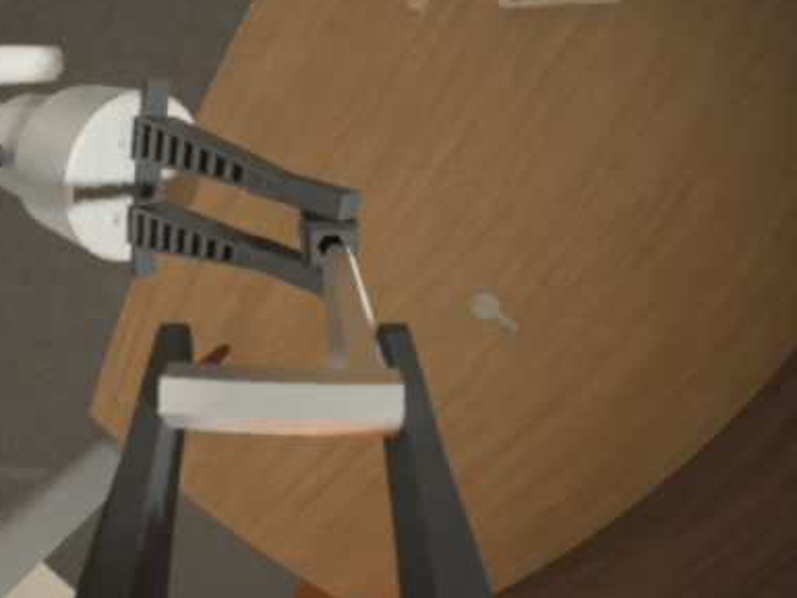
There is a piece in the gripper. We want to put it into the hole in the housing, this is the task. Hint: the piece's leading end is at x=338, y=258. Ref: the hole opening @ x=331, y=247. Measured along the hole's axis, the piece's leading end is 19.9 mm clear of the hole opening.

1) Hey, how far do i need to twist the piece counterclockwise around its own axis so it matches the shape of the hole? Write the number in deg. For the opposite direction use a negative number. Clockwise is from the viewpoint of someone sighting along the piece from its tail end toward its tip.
0.0

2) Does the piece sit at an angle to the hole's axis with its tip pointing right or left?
right
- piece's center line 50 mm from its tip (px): x=351, y=327
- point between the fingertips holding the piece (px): x=283, y=335
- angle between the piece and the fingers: 23.8°
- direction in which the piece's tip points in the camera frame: [0.06, -0.31, 0.95]
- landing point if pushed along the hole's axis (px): x=331, y=242
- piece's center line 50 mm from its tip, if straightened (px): x=368, y=327
